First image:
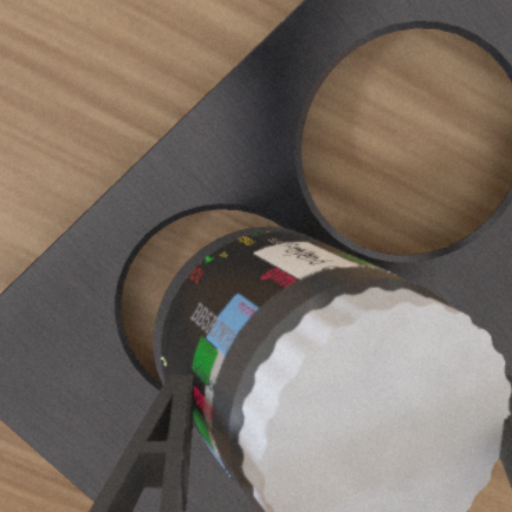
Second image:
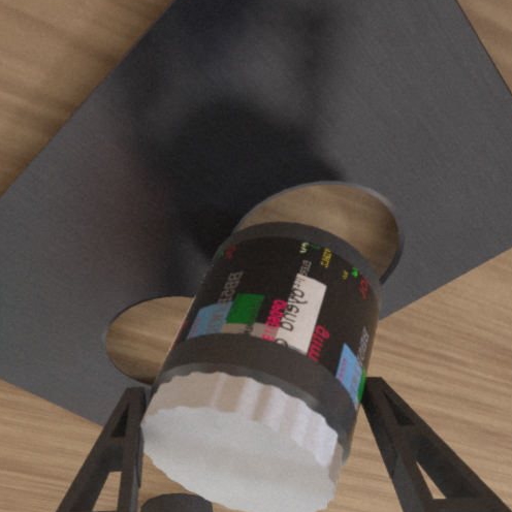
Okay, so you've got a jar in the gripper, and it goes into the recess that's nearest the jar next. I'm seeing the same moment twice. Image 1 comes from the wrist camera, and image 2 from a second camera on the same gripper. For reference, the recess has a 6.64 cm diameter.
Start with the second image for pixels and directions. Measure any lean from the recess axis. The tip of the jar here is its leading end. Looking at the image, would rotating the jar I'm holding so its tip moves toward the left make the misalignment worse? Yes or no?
No
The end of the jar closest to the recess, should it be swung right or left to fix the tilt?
It should be swung left.
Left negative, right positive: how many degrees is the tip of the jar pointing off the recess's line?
21°
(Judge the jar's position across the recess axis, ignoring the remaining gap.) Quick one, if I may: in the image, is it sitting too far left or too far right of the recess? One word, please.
left
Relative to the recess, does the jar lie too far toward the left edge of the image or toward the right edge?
It lies too far toward the left edge.
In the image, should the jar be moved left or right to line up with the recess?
Right
